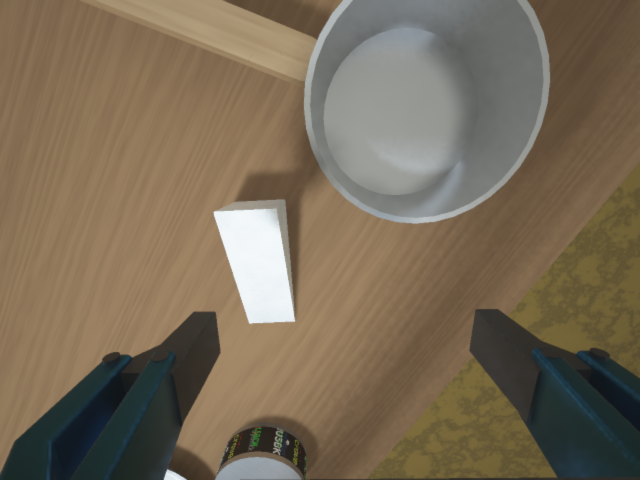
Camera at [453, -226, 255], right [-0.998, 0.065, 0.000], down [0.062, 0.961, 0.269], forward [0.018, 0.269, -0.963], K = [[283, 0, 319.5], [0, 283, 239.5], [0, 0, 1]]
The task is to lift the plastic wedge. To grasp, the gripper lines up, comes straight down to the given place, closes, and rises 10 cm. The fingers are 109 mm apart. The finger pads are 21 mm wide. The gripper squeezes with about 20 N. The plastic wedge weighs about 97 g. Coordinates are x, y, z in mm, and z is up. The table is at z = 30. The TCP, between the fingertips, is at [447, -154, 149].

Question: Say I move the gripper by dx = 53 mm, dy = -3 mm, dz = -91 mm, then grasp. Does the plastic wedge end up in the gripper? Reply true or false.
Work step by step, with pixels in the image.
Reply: Open fingertips: [189, 261] and [336, 260]
Their height above the table: 27 mm
Way in: clear.
The fingers overlap it by 7 mm from their tips.
Width at the pads: 40 mm
Once gripped, the pads press on it head-on.
Weight: about 97 g
Center of mass: [260, 252], 1 mm horizontally from the middle of where it's gripped
The pads can hold that.
Answer: true
